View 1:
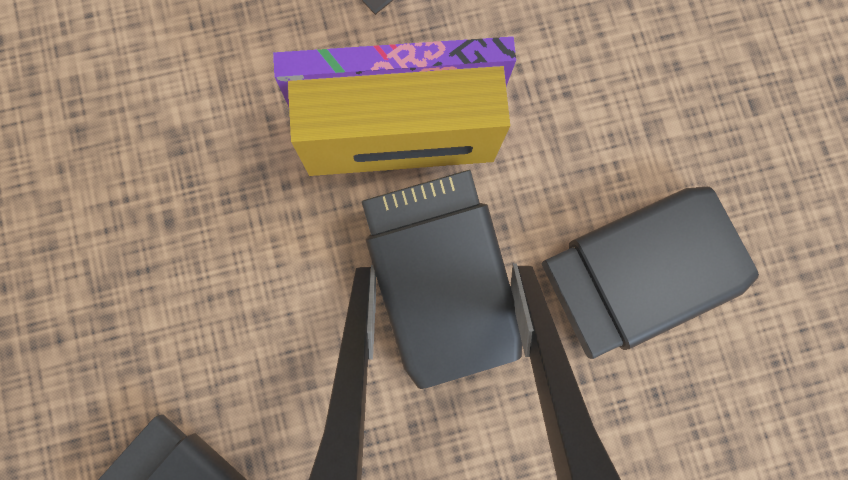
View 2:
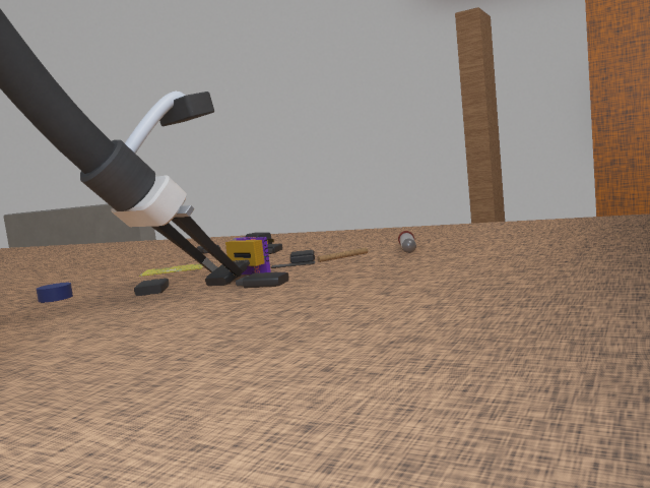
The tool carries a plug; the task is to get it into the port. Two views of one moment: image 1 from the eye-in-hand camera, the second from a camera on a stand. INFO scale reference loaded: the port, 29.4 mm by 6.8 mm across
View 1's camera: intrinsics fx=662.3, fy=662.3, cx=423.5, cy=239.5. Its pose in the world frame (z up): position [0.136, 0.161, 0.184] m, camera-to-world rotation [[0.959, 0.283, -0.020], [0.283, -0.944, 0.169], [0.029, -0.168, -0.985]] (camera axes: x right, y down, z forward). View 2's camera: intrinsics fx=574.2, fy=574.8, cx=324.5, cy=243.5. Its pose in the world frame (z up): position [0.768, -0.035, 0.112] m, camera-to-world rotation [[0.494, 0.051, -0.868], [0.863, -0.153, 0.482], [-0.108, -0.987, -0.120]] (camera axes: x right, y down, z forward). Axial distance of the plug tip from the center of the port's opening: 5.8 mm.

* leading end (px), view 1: (415, 185)
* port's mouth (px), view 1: (413, 154)
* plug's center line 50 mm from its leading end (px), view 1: (468, 367)
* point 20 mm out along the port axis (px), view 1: (420, 233)
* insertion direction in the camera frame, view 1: [-0.09, -0.98, 0.17]
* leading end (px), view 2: (239, 262)
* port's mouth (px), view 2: (242, 255)
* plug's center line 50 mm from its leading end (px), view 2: (215, 281)
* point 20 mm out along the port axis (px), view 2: (229, 258)
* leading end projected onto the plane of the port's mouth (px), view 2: (243, 261)
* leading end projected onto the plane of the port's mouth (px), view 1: (413, 163)

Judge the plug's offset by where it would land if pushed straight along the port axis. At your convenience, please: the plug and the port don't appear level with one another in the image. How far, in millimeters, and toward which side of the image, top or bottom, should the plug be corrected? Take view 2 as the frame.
Toward the top, 7.9 mm

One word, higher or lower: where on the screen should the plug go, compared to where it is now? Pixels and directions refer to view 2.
higher

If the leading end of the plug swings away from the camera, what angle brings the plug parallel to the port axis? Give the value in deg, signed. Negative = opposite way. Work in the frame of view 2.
-9

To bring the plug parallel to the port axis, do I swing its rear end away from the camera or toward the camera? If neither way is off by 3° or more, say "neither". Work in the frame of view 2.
away

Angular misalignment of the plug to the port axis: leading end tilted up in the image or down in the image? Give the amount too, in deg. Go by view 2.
up, 16°

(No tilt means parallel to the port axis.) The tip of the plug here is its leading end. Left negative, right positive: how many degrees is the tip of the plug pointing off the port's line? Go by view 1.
-11°
